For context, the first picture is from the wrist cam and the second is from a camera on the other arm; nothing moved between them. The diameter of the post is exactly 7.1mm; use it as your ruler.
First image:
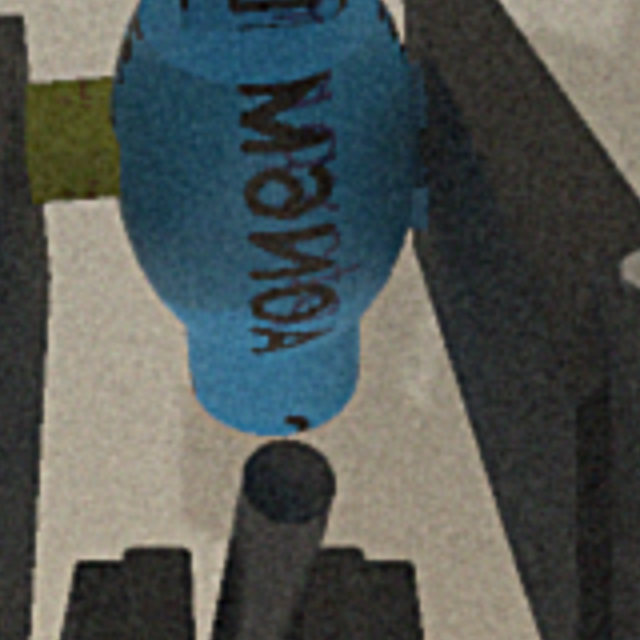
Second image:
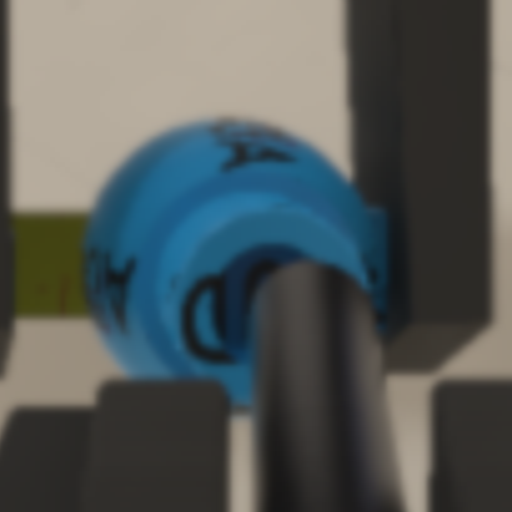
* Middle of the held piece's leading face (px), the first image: [274, 372]
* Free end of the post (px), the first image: [288, 481]
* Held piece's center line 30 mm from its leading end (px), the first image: [259, 42]
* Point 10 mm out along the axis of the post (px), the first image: [305, 408]
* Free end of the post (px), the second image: [312, 322]
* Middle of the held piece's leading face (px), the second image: [272, 306]
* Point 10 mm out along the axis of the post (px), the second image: [307, 271]
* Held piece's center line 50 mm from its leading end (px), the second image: [182, 225]
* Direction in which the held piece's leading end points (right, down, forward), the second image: [0.14, 0.12, -0.98]
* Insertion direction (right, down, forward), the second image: [0.01, 0.28, -0.96]
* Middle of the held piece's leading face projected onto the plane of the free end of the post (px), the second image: [274, 363]
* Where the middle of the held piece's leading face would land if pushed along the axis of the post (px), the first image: [258, 452]
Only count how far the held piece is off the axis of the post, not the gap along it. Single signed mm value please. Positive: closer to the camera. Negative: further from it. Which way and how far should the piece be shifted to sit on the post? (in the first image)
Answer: 1.8
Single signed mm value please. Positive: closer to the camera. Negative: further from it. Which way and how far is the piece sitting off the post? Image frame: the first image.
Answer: -1.8
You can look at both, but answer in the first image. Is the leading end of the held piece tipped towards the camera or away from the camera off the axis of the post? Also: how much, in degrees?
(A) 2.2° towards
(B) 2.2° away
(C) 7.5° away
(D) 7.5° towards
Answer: D
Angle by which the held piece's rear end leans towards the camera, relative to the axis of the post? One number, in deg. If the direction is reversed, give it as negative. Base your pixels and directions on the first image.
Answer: -7.5
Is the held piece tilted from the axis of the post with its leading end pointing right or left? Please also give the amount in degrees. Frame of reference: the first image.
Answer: Right, 9.6°
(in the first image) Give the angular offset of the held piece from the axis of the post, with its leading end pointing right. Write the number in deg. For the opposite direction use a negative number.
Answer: 9.6
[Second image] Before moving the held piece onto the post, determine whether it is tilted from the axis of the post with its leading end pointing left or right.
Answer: Right
